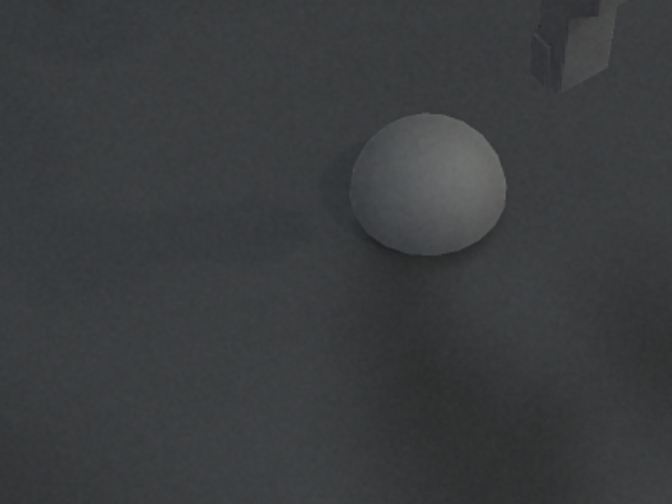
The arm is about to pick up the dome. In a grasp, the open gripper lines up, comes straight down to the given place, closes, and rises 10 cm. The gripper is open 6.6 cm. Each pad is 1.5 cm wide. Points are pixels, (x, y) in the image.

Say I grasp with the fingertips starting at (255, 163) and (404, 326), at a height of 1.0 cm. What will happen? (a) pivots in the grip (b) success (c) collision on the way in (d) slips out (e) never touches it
e
